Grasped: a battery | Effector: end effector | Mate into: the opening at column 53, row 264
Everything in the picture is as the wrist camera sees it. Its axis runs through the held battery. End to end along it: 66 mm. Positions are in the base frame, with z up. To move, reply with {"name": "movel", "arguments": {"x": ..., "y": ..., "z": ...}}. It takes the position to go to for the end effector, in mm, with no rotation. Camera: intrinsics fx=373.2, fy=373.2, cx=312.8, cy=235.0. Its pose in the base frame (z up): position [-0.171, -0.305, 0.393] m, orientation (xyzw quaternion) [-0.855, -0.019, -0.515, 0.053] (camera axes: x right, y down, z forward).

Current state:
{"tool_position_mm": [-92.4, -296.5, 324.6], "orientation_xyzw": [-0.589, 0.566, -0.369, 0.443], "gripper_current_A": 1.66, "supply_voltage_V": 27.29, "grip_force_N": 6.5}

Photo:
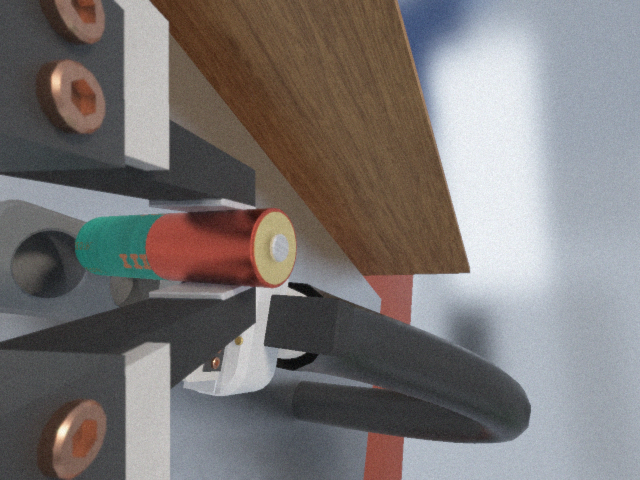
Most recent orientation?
[-0.589, 0.566, -0.369, 0.443]
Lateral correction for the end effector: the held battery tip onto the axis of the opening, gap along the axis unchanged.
{"name": "movel", "arguments": {"x": -101.0, "y": -302.5, "z": 324.1}}
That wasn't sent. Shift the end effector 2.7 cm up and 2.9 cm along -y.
{"name": "movel", "arguments": {"x": -92.4, "y": -325.5, "z": 351.6}}
